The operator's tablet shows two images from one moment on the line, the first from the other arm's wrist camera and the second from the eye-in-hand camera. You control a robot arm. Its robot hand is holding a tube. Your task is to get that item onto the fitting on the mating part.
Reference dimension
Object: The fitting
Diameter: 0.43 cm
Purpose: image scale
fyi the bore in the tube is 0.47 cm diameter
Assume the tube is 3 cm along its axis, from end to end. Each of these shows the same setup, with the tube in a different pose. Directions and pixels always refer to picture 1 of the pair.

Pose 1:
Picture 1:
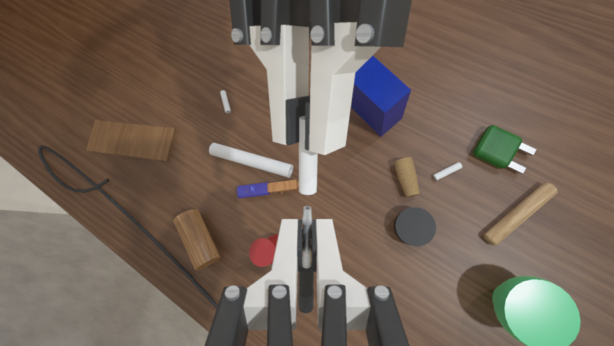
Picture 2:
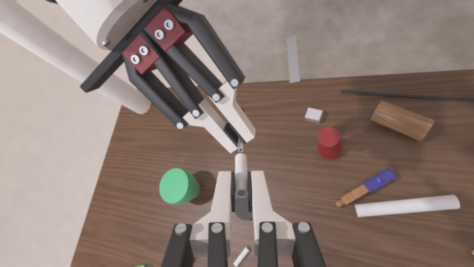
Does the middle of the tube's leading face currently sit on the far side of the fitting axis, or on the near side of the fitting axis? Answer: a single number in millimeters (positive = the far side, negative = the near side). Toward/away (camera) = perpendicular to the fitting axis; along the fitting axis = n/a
0.0

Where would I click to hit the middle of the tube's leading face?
[307, 191]

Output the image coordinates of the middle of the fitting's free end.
[307, 207]

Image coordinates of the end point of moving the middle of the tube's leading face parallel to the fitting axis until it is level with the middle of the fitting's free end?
[307, 207]

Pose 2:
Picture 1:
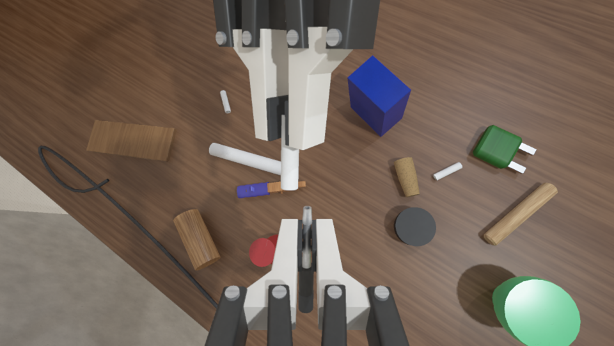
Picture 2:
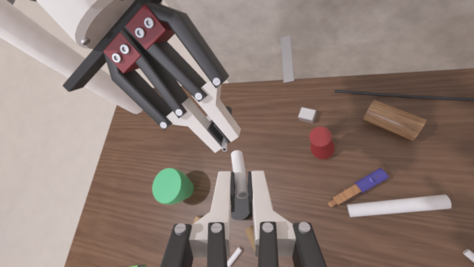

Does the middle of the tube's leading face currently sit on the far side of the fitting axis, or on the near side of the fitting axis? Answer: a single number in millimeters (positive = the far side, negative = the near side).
+3.6

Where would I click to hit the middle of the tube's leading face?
[289, 188]

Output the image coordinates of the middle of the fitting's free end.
[307, 207]

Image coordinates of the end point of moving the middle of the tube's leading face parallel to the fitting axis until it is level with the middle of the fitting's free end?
[289, 203]

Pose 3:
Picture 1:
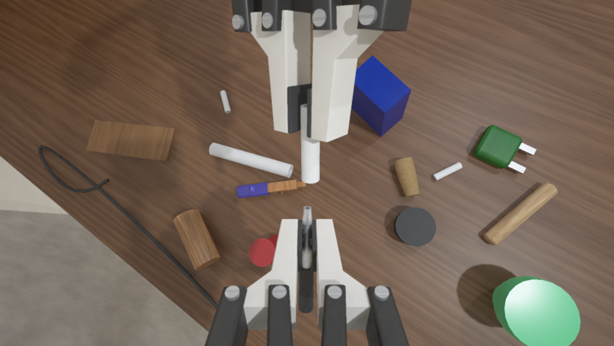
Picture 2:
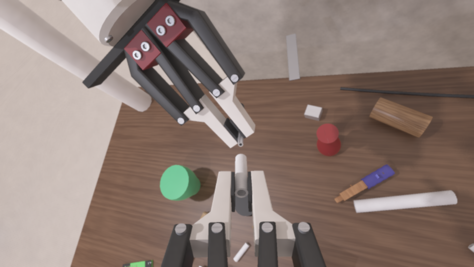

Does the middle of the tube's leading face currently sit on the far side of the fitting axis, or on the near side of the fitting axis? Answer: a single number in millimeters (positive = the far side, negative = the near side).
+1.4

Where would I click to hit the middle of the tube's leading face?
[310, 180]

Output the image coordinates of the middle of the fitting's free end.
[307, 207]

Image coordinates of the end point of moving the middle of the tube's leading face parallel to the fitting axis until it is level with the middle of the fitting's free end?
[309, 206]

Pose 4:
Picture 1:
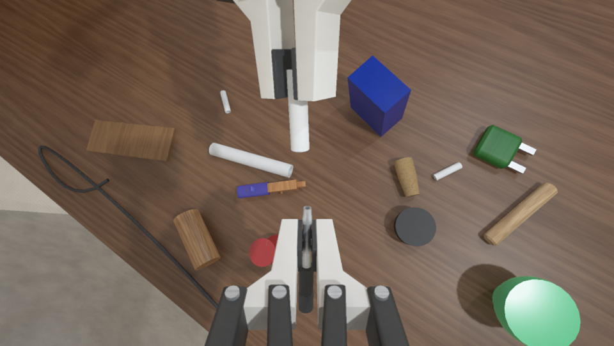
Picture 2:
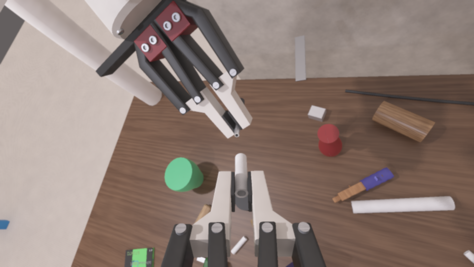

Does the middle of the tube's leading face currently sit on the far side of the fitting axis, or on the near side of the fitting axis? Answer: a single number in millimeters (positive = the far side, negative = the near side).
+2.8

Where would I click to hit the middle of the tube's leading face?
[300, 149]

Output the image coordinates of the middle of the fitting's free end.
[307, 207]

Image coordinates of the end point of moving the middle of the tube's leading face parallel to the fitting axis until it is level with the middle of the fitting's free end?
[299, 204]

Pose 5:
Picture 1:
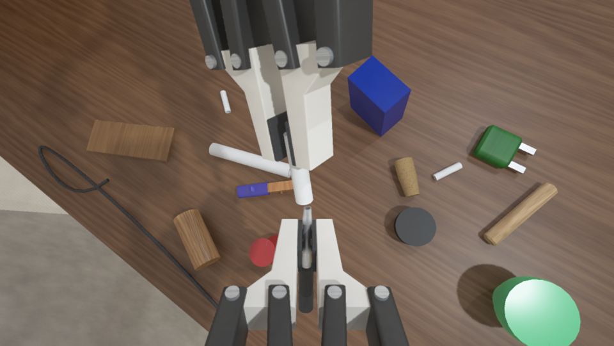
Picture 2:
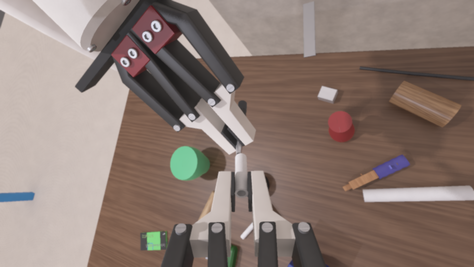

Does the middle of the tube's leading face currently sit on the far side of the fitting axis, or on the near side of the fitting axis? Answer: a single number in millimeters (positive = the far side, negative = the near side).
+1.0

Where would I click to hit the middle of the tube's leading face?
[304, 200]

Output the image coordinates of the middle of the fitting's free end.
[307, 207]

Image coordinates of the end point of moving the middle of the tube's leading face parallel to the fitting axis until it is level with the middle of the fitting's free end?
[304, 206]
